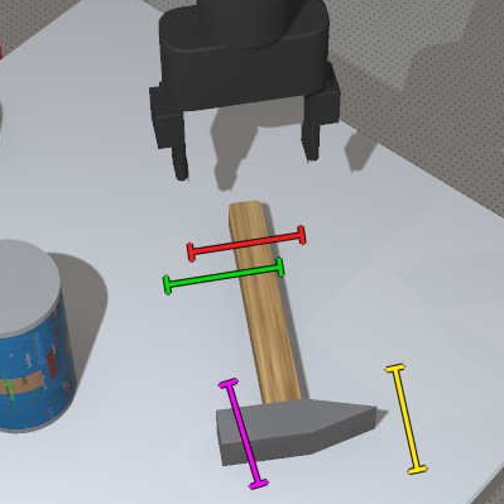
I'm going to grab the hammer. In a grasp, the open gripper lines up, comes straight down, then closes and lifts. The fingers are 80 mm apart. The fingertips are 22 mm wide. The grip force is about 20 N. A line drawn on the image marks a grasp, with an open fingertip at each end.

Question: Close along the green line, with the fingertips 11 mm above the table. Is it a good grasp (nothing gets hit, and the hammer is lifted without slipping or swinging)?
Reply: No.
